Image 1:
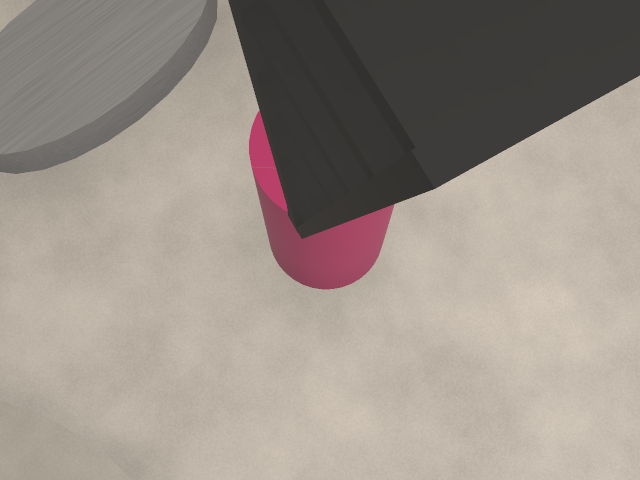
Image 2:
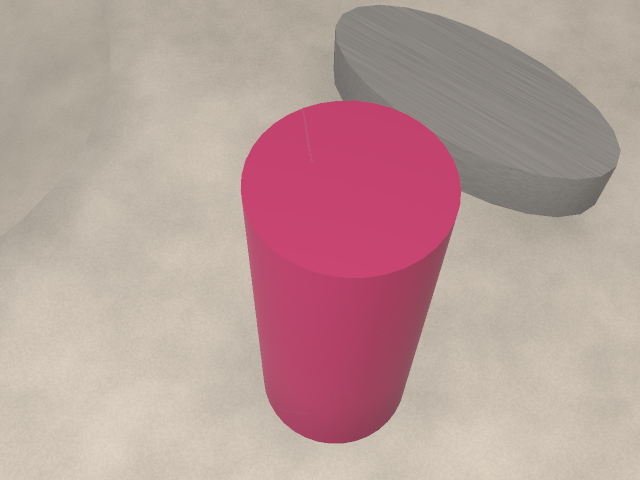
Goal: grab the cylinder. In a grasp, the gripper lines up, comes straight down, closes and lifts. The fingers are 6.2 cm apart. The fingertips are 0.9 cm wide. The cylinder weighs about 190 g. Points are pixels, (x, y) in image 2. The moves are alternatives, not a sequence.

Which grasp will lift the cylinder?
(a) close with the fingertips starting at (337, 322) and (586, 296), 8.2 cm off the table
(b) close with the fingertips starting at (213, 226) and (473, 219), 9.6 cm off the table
(b)
